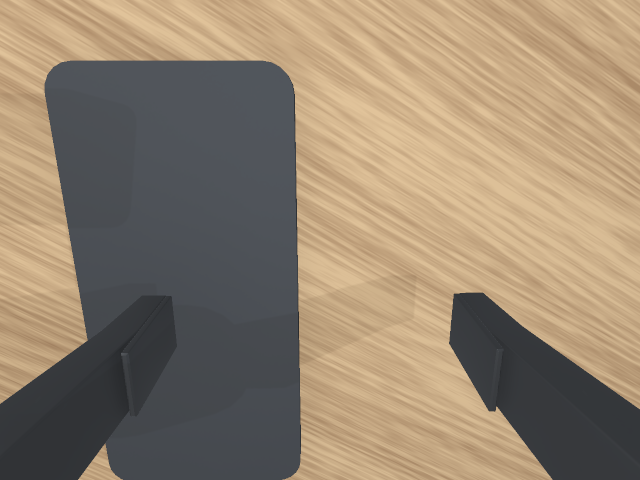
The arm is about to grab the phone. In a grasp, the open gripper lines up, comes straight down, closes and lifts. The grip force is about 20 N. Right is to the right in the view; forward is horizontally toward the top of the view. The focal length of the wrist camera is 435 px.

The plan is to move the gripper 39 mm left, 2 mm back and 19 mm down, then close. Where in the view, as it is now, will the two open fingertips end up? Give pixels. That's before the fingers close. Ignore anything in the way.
(73, 300) and (315, 298)

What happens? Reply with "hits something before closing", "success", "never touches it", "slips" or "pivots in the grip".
success

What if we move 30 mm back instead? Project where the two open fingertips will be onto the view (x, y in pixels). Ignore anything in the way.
(184, 410) and (442, 406)
